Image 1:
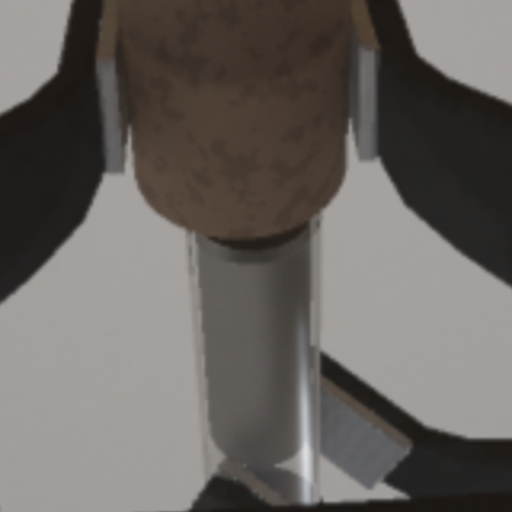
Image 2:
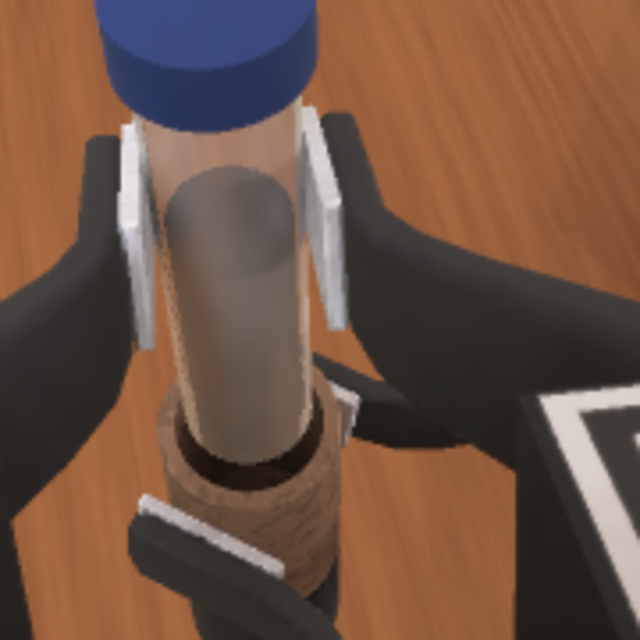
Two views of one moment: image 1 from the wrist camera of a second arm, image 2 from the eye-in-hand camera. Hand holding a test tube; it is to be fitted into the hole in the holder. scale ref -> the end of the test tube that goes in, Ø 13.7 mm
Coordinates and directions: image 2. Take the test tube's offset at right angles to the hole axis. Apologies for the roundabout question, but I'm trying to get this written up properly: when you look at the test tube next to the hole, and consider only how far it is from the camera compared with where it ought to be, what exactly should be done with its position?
Move it farther from the camera

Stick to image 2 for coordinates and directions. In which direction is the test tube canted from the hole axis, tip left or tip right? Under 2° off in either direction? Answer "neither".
neither
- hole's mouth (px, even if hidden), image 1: (240, 162)
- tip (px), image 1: (252, 203)
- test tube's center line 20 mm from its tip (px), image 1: (257, 339)
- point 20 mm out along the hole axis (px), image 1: (245, 304)
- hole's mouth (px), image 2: (248, 420)
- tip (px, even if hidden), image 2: (248, 408)
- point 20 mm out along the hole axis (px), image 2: (240, 321)
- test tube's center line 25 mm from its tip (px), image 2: (235, 275)
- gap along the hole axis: 5 mm
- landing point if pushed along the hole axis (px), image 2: (250, 430)
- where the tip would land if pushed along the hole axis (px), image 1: (251, 167)
